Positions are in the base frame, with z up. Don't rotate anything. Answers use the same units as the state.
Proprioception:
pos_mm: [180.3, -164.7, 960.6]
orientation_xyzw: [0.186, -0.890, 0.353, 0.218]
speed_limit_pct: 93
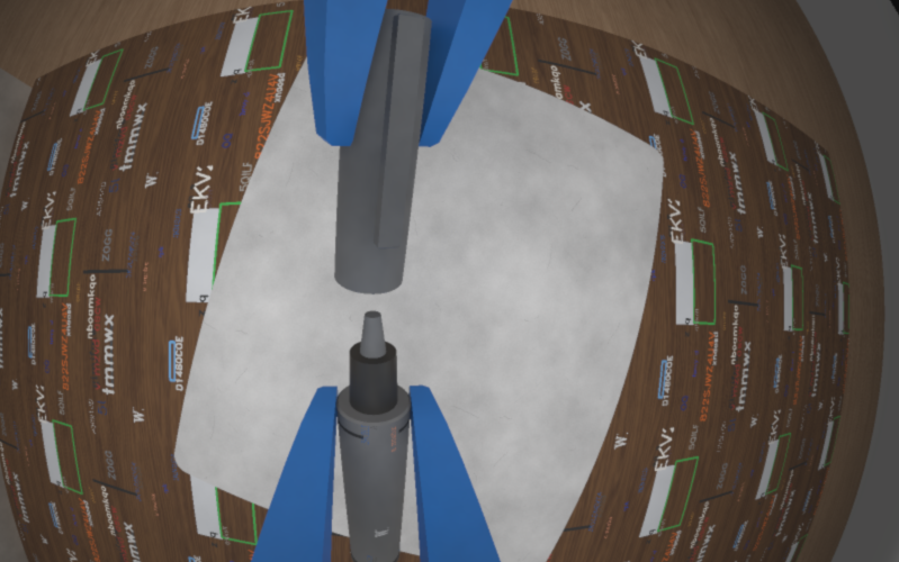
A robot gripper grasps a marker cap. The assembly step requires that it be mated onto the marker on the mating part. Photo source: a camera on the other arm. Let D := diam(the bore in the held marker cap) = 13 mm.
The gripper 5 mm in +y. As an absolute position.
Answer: [180.3, -159.7, 960.6]

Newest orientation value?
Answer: [0.186, -0.890, 0.353, 0.218]
